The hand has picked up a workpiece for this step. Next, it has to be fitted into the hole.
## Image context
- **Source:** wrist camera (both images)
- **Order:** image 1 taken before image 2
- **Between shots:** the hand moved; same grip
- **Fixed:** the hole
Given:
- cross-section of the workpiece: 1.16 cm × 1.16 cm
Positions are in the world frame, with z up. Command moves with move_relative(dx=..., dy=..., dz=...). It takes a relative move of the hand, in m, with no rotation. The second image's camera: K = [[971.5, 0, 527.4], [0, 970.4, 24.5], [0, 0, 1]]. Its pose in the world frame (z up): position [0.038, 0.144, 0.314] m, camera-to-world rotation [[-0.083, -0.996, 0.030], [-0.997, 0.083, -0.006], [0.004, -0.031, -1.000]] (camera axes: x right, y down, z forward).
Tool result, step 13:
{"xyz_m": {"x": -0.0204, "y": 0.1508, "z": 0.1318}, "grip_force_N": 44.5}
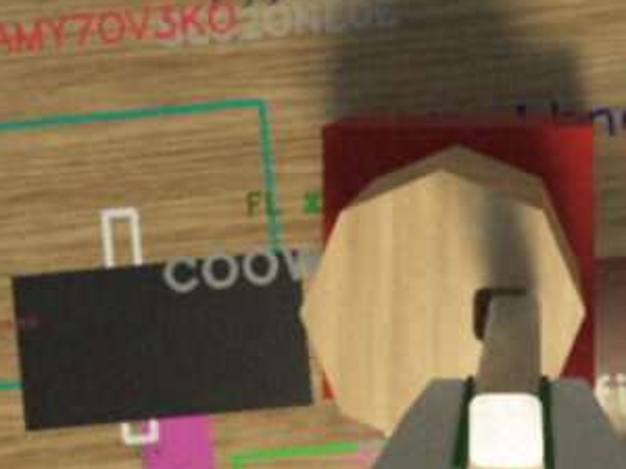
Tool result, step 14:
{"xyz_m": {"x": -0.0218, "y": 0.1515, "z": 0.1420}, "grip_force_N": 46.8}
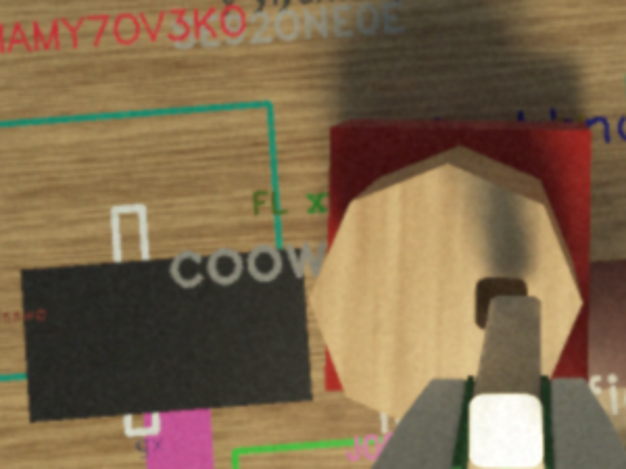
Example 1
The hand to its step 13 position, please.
move_relative(dx=0.0014, dy=-0.0007, dz=-0.0102)
